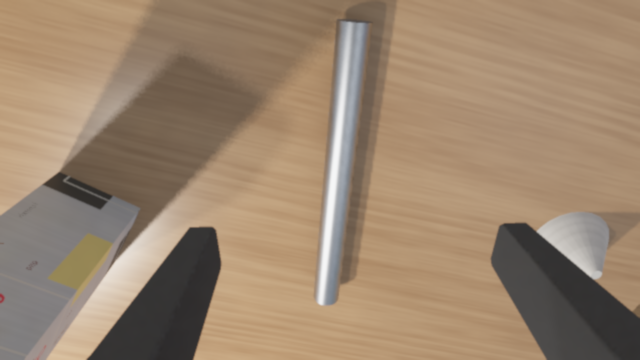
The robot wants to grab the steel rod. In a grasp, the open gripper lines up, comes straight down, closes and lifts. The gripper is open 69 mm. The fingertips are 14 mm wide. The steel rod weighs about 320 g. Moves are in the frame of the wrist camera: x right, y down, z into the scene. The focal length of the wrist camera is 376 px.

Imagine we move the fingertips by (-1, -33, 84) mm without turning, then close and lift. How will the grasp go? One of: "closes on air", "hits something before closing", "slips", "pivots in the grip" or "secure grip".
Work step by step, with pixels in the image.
Open fingertips: (264, 145) and (410, 143)
Their height above the table: 36 mm
Way in: clear.
Between the pads: nothing. They close 18 mm short of it.
Answer: closes on air

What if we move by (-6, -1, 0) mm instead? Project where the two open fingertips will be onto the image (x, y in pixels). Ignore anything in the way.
(196, 244) and (471, 240)

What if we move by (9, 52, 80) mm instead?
(285, 327) and (435, 325)

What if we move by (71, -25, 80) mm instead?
(419, 162) and (567, 160)
